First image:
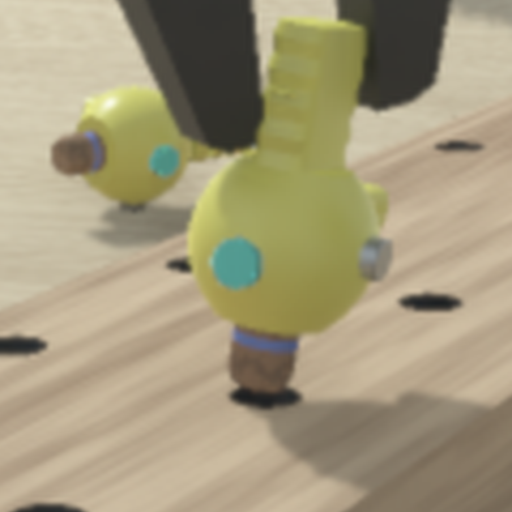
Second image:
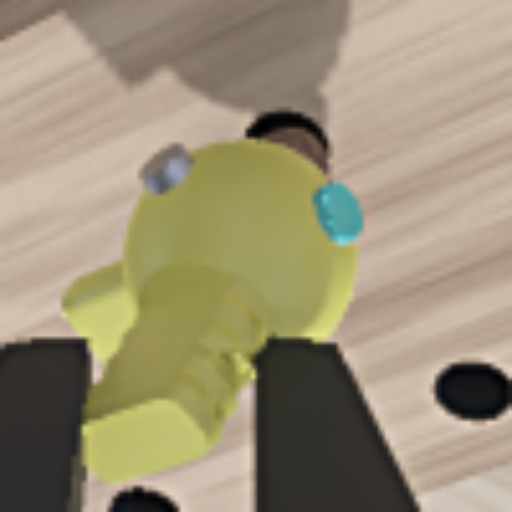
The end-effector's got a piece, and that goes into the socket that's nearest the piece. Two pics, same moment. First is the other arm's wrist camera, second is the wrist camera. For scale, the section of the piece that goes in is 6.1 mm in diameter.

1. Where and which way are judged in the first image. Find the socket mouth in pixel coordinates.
(265, 396)
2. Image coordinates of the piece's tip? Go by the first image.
(257, 383)
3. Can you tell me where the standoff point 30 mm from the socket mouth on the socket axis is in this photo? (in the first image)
(269, 73)
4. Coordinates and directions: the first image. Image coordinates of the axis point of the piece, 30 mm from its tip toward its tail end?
(317, 58)
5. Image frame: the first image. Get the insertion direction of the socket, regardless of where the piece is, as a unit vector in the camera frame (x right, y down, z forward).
[0.03, 0.94, 0.34]
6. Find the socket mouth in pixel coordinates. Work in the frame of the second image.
(286, 146)
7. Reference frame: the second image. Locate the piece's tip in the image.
(297, 153)
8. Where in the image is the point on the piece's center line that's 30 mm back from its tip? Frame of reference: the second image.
(155, 410)
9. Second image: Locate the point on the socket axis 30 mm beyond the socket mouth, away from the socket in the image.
(223, 412)
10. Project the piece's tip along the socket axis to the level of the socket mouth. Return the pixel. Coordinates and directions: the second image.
(300, 142)
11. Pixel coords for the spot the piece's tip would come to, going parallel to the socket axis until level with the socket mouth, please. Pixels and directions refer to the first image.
(257, 399)
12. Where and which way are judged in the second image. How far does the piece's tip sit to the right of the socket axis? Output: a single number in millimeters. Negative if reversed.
1
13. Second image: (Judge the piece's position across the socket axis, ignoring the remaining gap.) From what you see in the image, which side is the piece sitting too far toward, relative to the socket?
The right
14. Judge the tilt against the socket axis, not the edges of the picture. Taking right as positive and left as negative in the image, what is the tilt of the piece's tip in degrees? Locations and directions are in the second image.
10°
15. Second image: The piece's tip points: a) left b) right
b
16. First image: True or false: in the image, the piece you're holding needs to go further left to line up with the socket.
False
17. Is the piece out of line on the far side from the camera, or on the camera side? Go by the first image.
On the camera side, 1 mm.
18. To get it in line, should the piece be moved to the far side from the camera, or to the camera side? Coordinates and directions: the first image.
To the far side from the camera, 1 mm.
